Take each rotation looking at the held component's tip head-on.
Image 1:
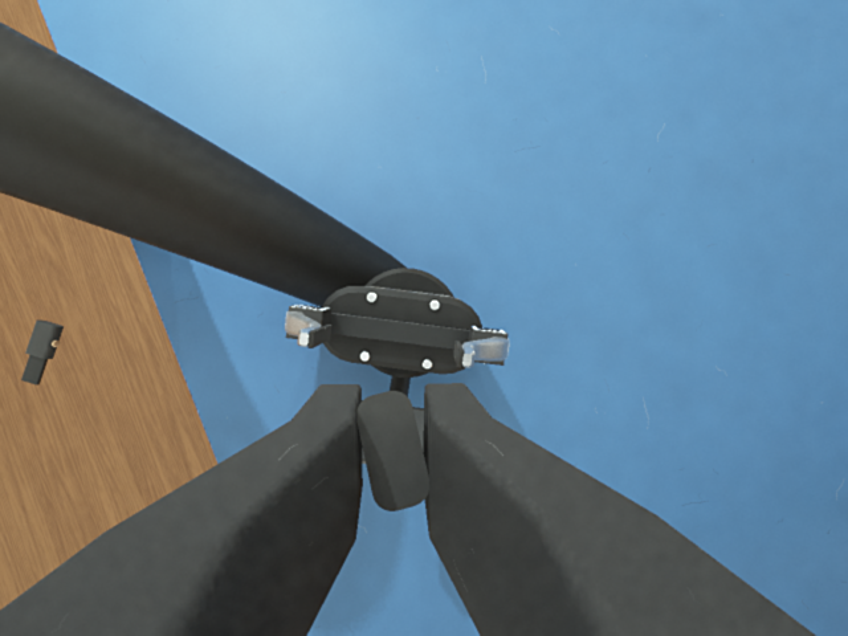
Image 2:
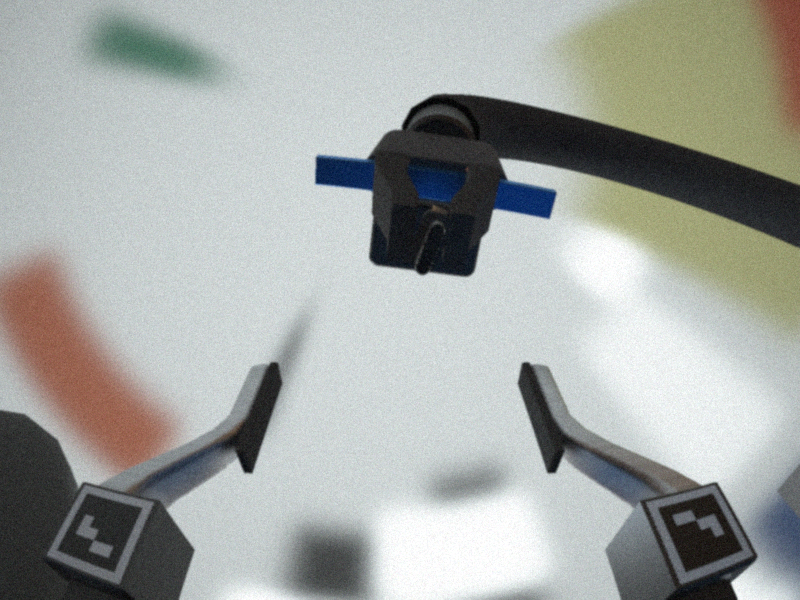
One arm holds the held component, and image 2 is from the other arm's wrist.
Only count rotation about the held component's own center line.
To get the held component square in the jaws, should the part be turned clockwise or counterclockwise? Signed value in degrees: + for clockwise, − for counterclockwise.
-12.9
